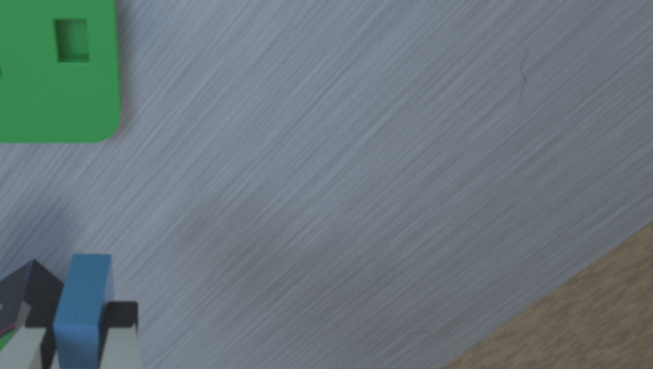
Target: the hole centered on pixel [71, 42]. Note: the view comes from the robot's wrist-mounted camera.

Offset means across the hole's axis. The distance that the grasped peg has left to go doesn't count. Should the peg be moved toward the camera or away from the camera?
toward the camera
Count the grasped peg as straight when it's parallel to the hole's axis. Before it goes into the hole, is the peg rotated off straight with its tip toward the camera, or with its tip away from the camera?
It's rotated with its tip away from the camera.
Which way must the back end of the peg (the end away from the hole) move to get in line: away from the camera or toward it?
Away from the camera
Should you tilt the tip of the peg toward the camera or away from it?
toward
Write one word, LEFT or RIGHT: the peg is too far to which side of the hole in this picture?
RIGHT
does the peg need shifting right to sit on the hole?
no
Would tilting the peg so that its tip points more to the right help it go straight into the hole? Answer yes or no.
no
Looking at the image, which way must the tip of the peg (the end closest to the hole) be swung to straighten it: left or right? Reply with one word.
left
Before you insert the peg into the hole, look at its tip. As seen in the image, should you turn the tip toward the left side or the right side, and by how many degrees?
The left side, 3 degrees
